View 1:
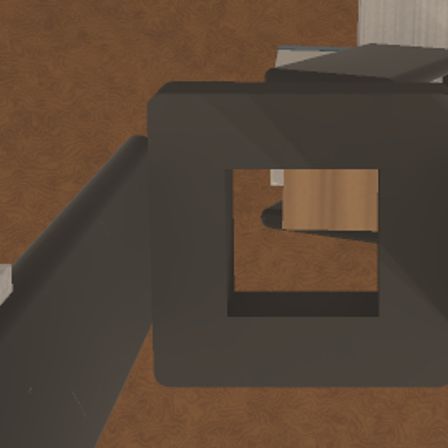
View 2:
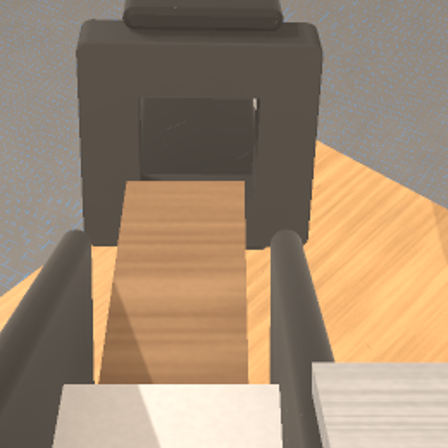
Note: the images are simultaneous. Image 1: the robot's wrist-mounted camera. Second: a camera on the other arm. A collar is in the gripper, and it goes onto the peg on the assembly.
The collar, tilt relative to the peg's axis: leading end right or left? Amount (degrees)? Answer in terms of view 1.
3° right
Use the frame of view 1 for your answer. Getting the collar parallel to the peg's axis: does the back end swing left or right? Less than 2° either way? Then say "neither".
right
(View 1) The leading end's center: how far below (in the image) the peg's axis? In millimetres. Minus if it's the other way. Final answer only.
-1
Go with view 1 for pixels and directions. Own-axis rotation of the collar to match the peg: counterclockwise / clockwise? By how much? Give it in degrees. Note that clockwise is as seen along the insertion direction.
2° clockwise
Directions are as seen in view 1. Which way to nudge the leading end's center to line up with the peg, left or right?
right
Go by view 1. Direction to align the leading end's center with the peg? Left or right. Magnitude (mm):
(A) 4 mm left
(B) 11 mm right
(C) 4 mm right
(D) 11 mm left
C
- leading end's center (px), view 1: (305, 222)
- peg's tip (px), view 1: (333, 181)
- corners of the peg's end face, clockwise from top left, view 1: (284, 131), (385, 133), (381, 231), (282, 229)
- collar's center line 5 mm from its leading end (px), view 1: (303, 235)
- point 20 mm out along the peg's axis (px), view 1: (338, 217)
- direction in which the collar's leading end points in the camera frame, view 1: [0.00, -0.15, 0.99]
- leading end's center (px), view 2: (198, 151)
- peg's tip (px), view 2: (186, 228)
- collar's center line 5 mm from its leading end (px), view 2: (198, 135)
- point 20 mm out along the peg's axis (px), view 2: (191, 147)
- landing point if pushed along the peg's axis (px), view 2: (193, 254)
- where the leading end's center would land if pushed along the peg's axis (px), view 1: (305, 175)
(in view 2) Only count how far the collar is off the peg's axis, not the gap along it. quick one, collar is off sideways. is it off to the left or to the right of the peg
to the right
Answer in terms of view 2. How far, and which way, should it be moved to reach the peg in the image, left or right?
1 mm left
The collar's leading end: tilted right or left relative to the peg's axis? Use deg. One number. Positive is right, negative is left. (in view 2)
2
